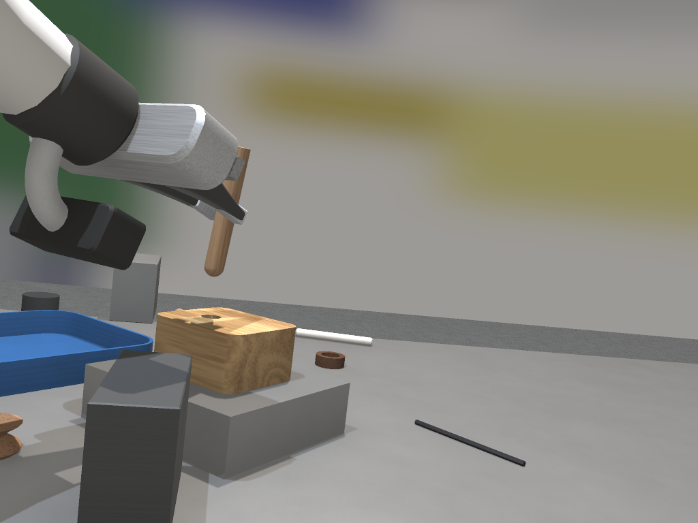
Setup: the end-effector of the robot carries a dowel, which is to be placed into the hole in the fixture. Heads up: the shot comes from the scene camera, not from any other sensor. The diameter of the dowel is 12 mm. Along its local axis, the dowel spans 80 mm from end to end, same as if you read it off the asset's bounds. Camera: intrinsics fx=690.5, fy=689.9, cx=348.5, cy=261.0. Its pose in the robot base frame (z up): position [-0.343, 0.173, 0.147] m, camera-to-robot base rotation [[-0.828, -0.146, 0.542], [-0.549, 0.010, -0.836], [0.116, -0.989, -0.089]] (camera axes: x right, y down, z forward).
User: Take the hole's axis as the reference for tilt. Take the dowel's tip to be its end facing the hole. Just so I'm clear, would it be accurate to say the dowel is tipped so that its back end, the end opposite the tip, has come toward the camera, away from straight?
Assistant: Yes
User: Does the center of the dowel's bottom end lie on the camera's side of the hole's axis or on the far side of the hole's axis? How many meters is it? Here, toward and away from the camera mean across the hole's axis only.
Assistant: Can't tell exactly from this view: somewhere between 0.0060 m to the camera's side and 0.0080 m to the far side. A closer look or another angle would help.
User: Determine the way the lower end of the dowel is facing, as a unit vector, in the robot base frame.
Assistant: [0.13, 0.02, -0.99]
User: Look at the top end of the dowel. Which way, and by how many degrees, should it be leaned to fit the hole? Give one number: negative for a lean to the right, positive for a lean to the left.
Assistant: +6°
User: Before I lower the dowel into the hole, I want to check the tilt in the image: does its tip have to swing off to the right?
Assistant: Yes
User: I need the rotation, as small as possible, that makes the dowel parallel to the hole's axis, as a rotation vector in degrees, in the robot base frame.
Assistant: [-1, 8, 0]
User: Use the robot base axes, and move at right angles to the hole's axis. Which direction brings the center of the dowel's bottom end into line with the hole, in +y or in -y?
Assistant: -y
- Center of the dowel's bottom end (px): x=212, y=276
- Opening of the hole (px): x=211, y=316
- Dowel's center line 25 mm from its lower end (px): x=220, y=236
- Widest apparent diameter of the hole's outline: 20 px
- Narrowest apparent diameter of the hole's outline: 4 px
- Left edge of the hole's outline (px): x=201, y=315
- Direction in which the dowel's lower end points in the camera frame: [-0.24, 0.96, 0.14]
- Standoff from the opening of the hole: 0.0254 m
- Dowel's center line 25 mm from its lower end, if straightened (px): x=216, y=235
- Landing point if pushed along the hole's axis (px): x=208, y=317
